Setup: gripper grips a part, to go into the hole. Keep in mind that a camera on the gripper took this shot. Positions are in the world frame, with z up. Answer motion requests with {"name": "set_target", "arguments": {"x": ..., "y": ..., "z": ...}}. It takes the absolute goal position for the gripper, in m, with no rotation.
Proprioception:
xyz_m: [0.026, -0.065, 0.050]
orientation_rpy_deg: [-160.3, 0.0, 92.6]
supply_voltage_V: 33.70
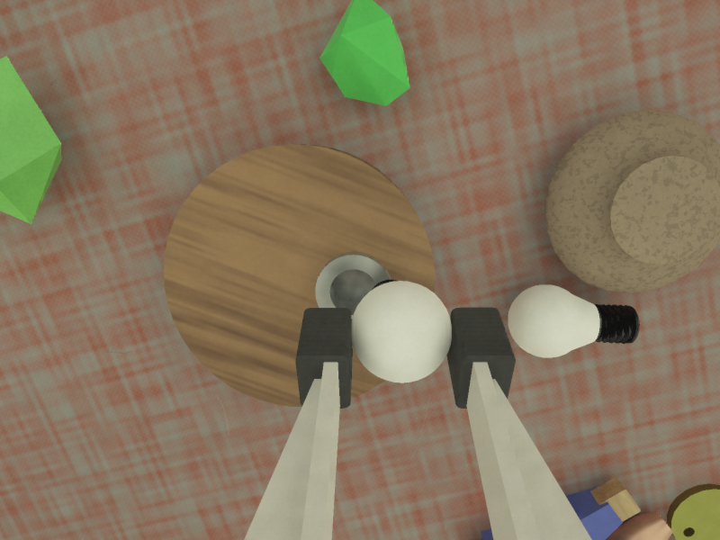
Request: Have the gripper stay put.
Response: {"name": "set_target", "arguments": {"x": 0.026, "y": -0.065, "z": 0.050}}
